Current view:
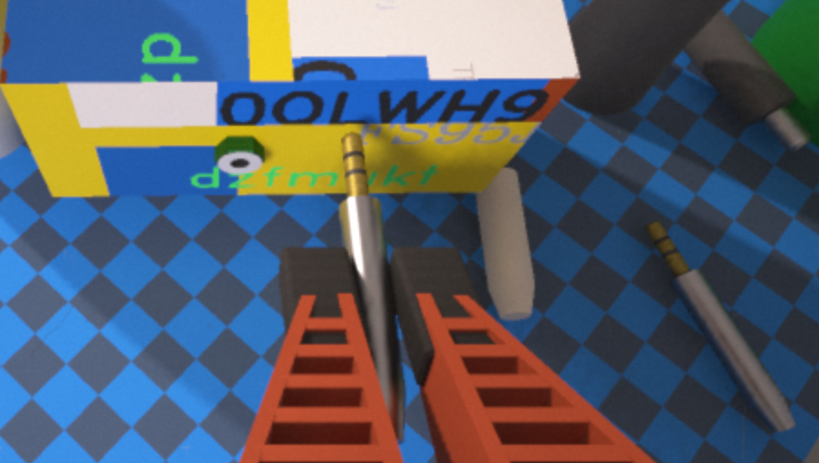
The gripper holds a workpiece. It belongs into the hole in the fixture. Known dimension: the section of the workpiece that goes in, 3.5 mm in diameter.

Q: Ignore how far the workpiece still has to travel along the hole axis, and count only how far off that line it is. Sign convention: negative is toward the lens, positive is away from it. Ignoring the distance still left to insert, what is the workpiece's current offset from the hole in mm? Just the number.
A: -10.8
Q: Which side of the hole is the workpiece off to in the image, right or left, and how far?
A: Right, 20.1 mm
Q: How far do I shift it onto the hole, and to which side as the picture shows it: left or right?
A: 20.1 mm to the left
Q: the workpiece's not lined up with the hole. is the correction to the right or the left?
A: to the left
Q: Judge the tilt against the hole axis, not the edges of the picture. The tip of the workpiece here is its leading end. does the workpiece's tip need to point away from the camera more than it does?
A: no
